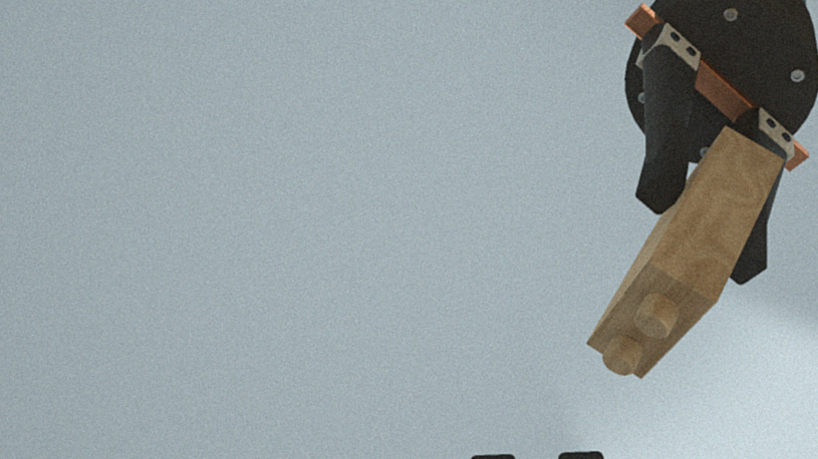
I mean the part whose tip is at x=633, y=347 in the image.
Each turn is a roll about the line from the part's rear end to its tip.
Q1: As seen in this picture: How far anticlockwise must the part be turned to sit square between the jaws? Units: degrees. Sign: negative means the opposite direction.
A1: -17
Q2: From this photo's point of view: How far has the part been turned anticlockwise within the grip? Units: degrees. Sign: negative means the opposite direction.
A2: 17
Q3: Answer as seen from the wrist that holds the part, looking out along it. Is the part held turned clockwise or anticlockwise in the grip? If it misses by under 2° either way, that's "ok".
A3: Clockwise
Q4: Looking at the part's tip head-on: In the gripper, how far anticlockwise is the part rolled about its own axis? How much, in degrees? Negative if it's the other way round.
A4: 17
